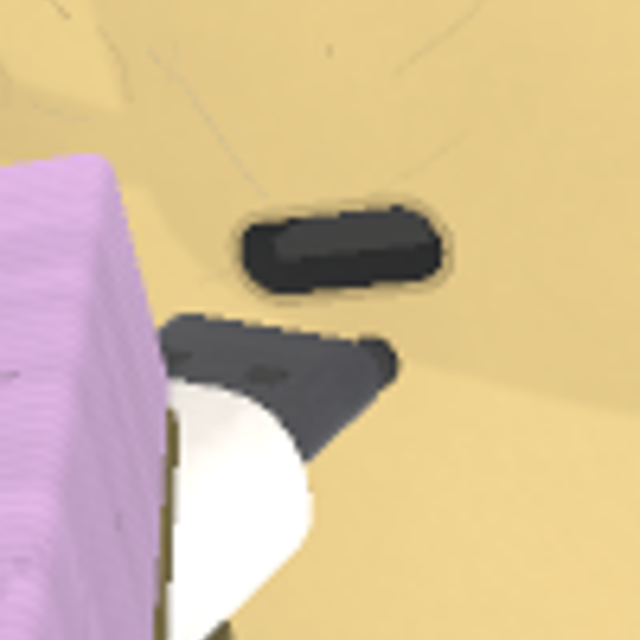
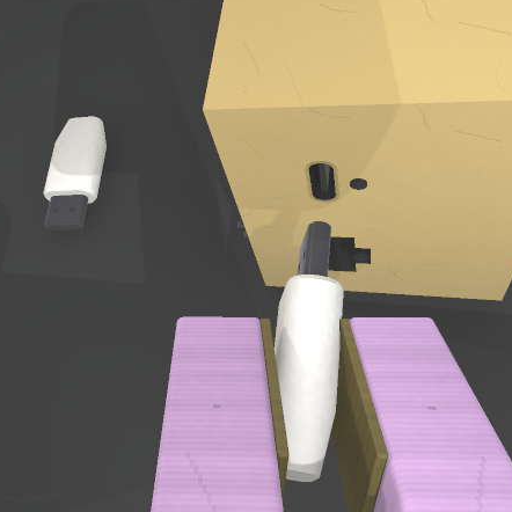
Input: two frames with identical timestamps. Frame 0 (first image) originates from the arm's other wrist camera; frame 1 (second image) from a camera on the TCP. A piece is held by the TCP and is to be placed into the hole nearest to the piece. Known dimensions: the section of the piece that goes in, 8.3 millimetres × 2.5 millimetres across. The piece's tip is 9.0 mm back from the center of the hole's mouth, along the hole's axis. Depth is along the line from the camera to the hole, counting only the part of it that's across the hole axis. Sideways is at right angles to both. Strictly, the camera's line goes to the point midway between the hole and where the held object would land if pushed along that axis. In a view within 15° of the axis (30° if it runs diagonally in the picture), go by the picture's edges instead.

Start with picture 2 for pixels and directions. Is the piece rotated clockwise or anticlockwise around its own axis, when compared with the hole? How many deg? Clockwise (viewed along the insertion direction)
clockwise, 14 deg
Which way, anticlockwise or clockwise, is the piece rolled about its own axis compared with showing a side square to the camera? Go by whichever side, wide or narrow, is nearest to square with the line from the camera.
clockwise
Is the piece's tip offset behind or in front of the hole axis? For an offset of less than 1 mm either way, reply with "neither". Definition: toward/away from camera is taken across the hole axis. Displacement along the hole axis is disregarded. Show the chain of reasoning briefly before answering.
Picture 2: tip at (315, 236), hole at (322, 182)
Picture 1: tip at (274, 356), hole at (339, 251)
Let g be the gap along the axis, d the offset away from picture 2's camera, and s the offset to the right in picture 2
s ≈ -0.3 mm
In picture 2 it looks 6.2 mm out along the axis: 0.85 g + 0.52 d = 6.2
In picture 1 it looks 1.3 mm across the axis (down is positive): -0.54 d + 0.84 s = 1.3
Solving: g = 9.1 mm, d = -2.9 mm
Answer: in front
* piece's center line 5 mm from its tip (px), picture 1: (192, 426)
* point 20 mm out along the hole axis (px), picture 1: (13, 521)
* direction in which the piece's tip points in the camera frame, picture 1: [0.51, -0.34, 0.79]
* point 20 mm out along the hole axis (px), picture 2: (309, 337)
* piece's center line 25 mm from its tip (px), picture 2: (294, 465)
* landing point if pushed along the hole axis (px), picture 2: (321, 170)
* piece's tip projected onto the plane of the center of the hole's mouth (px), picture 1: (405, 244)
